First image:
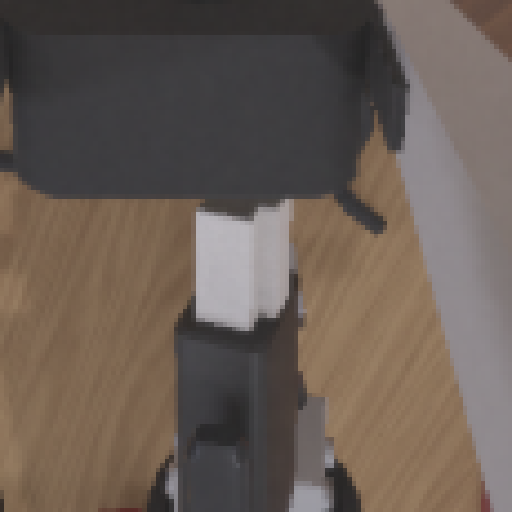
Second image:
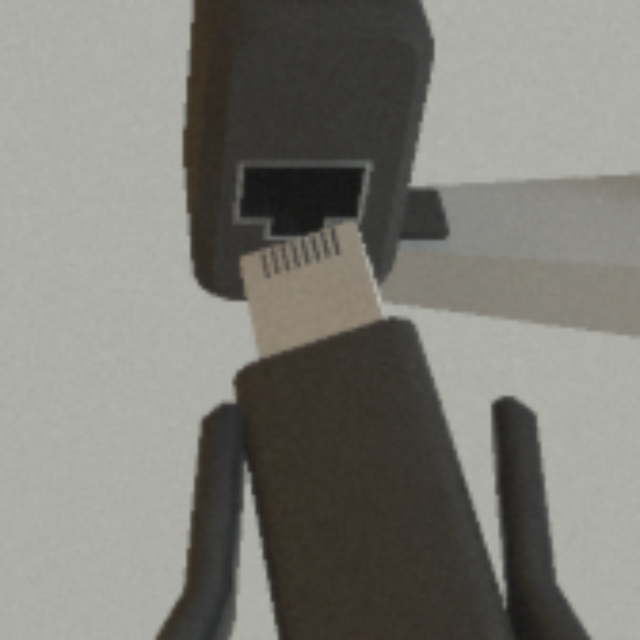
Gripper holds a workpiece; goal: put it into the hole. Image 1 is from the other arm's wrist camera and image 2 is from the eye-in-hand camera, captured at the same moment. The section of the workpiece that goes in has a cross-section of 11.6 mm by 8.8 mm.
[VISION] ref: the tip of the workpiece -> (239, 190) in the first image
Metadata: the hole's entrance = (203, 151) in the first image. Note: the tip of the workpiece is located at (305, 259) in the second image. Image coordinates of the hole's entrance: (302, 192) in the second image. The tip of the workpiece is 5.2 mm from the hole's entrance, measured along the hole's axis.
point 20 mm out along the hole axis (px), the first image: (202, 291)
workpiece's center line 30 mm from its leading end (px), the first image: (239, 398)
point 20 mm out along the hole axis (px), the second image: (328, 341)
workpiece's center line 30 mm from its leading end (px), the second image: (368, 516)
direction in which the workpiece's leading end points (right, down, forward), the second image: [-0.21, -0.61, 0.76]
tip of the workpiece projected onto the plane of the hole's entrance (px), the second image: (299, 224)
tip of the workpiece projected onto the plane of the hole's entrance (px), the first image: (240, 152)

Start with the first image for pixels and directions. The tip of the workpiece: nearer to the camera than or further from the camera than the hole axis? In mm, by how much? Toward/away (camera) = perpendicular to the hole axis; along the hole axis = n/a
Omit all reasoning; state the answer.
0.0 mm

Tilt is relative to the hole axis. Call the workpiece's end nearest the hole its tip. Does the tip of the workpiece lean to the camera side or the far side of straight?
It leans to the far side, by 3°.

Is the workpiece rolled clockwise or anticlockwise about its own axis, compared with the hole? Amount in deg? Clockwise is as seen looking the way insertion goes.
anticlockwise, 21°

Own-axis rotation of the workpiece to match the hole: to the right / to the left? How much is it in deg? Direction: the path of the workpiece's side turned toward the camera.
right, 21°

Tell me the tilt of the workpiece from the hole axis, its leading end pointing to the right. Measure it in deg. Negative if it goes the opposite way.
-1

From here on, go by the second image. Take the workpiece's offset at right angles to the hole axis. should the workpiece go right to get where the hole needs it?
yes

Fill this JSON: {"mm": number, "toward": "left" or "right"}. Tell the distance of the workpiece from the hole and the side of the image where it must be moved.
{"mm": 0.8, "toward": "right"}
